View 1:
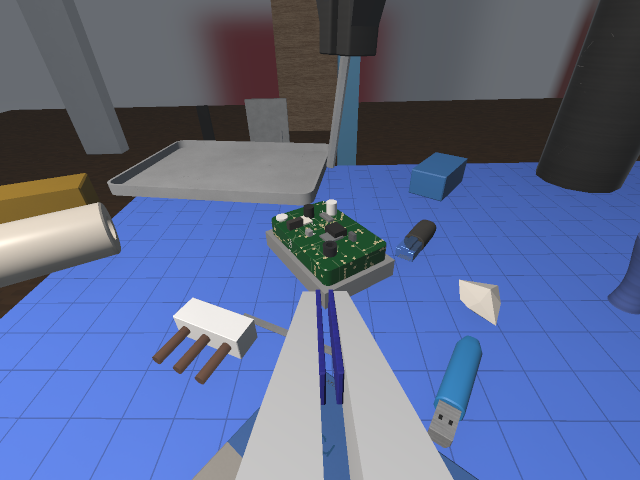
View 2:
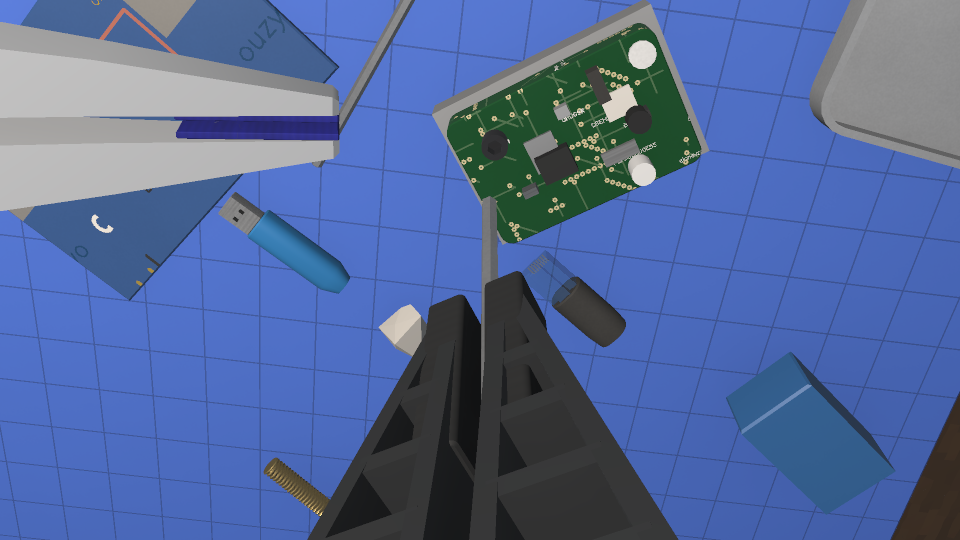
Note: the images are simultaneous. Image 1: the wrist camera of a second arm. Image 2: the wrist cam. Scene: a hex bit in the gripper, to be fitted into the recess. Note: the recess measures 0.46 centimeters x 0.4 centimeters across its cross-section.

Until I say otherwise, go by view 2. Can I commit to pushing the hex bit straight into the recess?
Not yet. Swing the hex bit's tail end 8° towards the camera, pivoting on its tip. Shift the hex bit 0.7 mm right. Then slide it straight in.
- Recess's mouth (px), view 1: [329, 244]
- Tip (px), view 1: [330, 167]
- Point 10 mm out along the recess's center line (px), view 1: [329, 229]
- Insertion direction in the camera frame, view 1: [0.02, 0.82, 0.57]
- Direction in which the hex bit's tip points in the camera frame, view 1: [-0.12, 0.84, 0.53]
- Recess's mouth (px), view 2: [494, 147]
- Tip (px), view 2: [489, 202]
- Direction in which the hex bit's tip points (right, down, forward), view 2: [0.00, -0.56, 0.83]
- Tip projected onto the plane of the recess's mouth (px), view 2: [492, 148]
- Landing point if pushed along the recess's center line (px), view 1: [330, 245]

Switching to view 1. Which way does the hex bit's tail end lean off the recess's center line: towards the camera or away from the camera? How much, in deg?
Away, 2°
